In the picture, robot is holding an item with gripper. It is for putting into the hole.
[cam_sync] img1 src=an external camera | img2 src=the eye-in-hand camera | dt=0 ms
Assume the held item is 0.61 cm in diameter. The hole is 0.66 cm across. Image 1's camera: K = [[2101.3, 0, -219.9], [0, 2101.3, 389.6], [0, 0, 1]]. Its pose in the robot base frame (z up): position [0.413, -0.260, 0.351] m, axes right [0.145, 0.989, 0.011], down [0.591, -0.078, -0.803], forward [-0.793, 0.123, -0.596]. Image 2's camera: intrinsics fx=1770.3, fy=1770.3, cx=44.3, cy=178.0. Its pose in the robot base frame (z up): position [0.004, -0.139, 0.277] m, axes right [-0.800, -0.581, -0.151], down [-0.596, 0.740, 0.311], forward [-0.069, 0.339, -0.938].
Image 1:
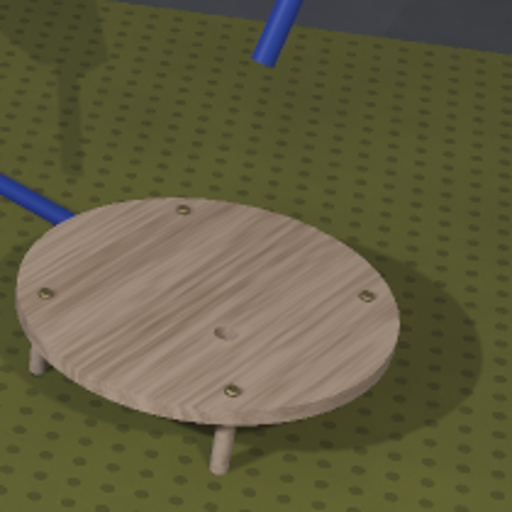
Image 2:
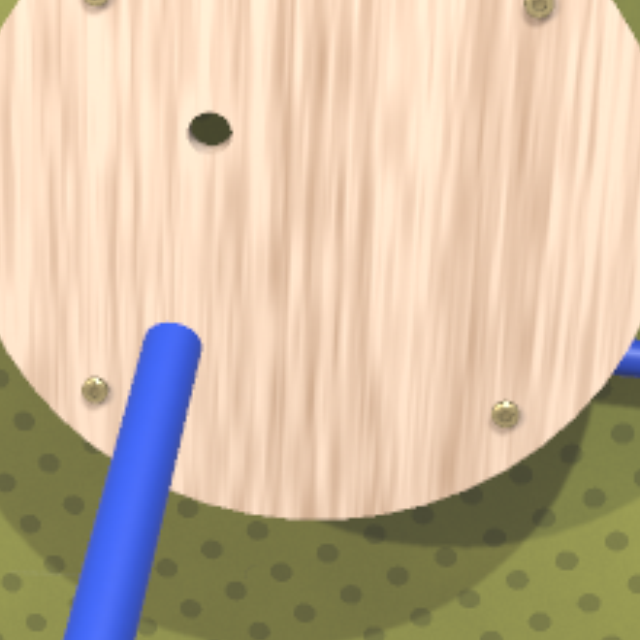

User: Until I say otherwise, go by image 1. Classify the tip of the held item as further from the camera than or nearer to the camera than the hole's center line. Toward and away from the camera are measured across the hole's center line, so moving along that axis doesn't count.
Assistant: nearer
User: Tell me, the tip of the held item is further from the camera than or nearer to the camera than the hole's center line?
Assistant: nearer
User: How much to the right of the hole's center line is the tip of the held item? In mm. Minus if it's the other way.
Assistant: -2.1
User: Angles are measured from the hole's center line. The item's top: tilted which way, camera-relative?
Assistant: Away from the camera.
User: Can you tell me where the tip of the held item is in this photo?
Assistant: (262, 61)
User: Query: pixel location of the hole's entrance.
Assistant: (226, 333)
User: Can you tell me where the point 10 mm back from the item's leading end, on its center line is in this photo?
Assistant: (279, 24)
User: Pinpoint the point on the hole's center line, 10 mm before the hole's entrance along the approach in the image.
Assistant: (231, 302)
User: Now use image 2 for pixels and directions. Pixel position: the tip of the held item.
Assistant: (173, 344)
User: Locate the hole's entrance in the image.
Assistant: (209, 133)
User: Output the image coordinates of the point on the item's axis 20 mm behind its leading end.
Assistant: (137, 487)
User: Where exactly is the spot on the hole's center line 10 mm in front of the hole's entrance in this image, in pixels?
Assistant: (205, 153)
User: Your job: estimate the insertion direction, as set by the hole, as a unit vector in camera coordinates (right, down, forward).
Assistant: [0.15, -0.31, 0.94]
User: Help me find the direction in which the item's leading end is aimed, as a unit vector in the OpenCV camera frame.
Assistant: [0.23, -0.61, 0.76]
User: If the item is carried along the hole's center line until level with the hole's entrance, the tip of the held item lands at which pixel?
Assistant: (219, 121)
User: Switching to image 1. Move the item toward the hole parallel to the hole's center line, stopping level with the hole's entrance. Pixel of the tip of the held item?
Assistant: (217, 334)
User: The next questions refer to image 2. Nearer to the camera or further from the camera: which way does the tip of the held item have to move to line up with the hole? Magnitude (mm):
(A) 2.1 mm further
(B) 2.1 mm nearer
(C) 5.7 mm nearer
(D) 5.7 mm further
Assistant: A
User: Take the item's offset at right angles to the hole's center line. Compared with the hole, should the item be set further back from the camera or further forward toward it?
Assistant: Further back
